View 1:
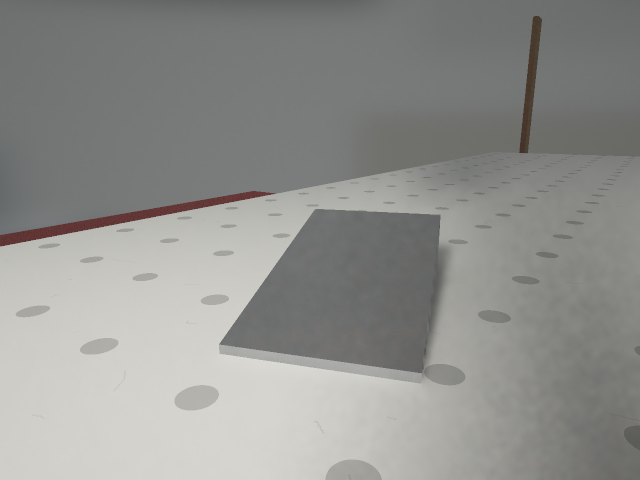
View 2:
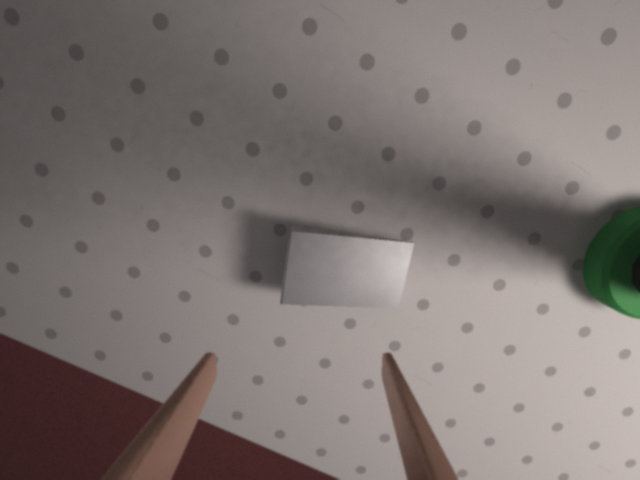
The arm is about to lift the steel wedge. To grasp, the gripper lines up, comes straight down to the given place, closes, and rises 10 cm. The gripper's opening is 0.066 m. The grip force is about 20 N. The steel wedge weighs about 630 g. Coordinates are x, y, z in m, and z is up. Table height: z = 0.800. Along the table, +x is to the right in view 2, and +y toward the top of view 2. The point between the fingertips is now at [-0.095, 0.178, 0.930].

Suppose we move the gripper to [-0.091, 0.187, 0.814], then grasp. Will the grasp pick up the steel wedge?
No.

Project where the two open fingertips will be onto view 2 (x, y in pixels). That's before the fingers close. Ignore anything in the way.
[273, 255] and [359, 255]

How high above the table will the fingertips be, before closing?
0.014 m

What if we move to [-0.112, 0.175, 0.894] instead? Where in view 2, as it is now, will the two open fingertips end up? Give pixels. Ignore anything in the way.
[208, 322] and [335, 322]

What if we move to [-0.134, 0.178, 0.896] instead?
[163, 320] and [292, 320]

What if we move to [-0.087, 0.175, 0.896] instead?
[255, 326] and [384, 326]

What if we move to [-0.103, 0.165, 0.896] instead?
[226, 343] and [353, 343]
